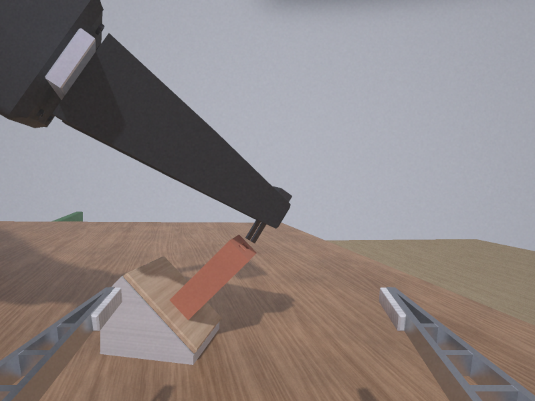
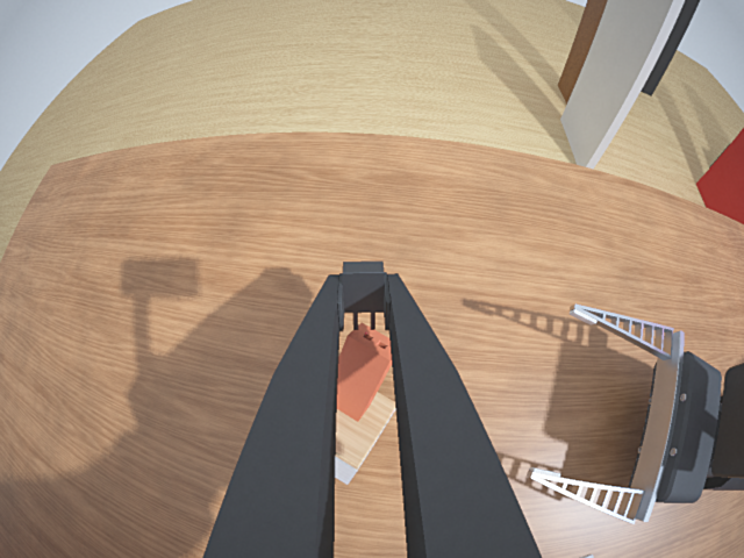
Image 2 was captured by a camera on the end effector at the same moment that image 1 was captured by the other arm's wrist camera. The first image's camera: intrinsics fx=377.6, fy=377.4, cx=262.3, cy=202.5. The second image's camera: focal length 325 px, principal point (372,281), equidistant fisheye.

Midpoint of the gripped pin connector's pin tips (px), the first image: (249,240)
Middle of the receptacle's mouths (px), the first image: (243,246)
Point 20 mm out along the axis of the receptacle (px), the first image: (268,222)
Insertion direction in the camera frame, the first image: [-0.70, 0.70, 0.16]
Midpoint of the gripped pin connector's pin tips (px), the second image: (364,328)
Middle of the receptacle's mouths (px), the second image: (375,340)
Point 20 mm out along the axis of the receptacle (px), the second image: (390,307)
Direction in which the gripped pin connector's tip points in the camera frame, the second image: [0.00, 0.82, 0.58]
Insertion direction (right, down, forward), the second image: [-0.33, 0.84, 0.44]
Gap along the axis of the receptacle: 3.2 mm
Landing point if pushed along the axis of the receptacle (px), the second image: (362,333)
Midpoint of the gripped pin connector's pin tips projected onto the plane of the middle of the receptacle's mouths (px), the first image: (246,244)
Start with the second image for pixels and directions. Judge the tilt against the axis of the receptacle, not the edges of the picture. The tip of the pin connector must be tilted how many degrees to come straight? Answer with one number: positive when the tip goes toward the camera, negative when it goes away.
+12°
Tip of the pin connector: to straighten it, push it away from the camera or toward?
Toward
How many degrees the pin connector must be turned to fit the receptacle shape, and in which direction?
29° clockwise
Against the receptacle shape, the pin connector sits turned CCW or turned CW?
CCW
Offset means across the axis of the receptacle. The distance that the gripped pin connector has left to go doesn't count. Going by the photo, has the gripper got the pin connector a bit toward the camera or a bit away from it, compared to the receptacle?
A bit away from the camera, 1.2 mm.
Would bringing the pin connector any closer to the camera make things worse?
No
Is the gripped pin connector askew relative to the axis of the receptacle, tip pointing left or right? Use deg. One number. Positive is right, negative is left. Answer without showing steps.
17
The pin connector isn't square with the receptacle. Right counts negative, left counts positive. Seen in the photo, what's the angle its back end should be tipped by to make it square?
-17°
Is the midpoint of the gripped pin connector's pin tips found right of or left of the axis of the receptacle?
Left
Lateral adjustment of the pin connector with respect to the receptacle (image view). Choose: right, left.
Right
